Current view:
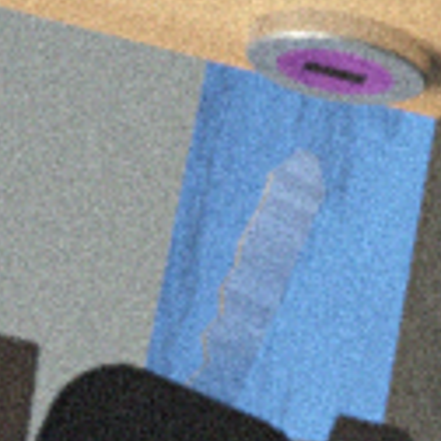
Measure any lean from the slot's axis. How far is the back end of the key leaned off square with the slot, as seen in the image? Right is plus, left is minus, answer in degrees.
-11°
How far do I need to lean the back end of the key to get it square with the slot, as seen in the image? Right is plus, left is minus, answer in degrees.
11°
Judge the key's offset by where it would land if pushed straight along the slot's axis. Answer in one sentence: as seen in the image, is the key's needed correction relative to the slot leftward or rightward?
Its needed correction is rightward.
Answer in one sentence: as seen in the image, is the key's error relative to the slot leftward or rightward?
Its error is leftward.
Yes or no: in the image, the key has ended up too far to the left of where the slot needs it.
Yes
